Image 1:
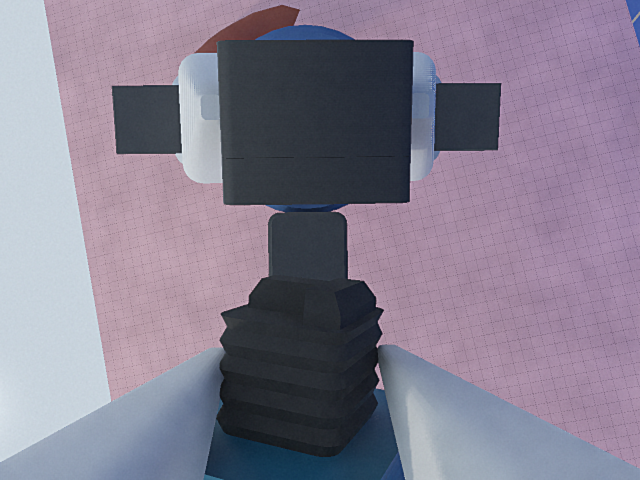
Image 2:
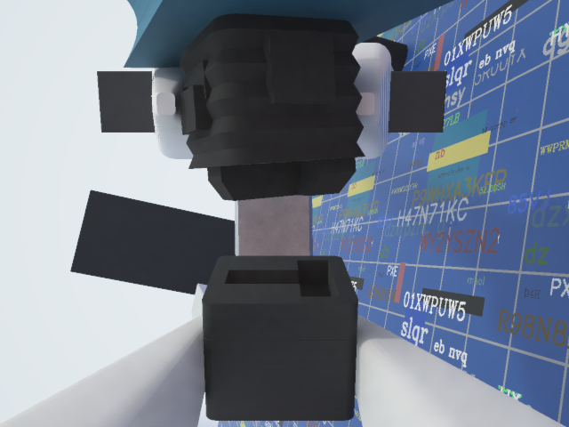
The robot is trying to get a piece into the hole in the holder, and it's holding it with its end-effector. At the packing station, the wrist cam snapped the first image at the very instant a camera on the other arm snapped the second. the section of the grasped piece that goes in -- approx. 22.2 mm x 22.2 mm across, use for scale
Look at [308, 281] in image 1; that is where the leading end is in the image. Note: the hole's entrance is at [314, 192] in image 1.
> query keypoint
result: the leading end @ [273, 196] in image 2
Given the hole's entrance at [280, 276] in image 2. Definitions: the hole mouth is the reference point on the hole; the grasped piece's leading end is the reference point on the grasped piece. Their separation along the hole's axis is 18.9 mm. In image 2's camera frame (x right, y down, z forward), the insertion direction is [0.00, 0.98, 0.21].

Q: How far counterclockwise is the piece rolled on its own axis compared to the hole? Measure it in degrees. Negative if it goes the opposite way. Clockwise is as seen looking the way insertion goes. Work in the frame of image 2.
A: +24
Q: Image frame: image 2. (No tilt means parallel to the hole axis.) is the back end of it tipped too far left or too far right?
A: left
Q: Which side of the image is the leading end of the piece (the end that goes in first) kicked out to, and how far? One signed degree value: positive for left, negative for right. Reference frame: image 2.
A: -4°
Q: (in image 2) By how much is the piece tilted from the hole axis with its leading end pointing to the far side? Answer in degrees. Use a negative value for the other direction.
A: -7
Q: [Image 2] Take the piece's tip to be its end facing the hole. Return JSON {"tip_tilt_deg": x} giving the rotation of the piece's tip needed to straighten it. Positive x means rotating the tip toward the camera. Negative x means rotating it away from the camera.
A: {"tip_tilt_deg": -7}
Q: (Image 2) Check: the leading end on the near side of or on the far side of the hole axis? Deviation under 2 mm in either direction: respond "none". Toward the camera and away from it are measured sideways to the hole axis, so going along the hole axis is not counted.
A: Near side
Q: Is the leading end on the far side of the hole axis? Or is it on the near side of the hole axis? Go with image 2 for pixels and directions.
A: Near side
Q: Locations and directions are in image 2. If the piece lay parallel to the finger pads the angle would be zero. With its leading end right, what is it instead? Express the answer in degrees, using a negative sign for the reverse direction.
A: +4
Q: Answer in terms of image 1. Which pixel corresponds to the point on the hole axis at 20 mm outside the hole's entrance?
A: [315, 300]
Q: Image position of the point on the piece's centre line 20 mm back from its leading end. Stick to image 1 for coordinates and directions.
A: [302, 379]
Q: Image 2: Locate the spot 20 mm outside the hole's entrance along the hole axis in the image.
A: [280, 182]
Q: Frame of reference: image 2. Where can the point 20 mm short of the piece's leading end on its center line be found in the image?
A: [266, 86]
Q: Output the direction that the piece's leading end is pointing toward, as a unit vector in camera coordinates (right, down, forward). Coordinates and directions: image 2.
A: [0.07, 0.99, 0.09]
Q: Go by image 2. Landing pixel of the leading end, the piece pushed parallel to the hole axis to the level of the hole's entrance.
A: [273, 291]
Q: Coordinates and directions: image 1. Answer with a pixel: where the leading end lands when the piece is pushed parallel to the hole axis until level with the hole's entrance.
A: [307, 186]
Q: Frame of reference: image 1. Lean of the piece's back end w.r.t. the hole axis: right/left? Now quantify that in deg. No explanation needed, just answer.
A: 4° left
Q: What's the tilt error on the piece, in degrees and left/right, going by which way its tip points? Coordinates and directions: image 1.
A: 4° right
